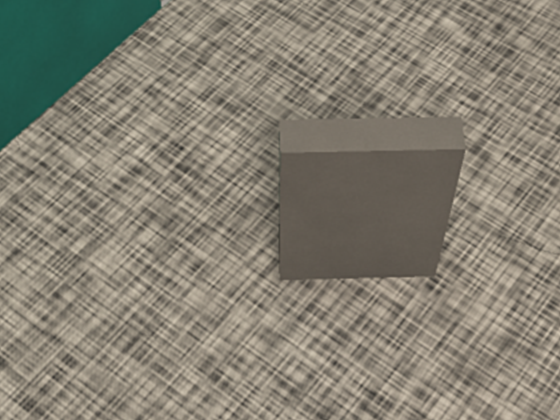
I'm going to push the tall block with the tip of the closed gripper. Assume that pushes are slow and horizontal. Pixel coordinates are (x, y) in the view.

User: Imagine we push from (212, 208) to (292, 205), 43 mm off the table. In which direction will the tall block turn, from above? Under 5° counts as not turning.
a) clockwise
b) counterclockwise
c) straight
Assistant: c
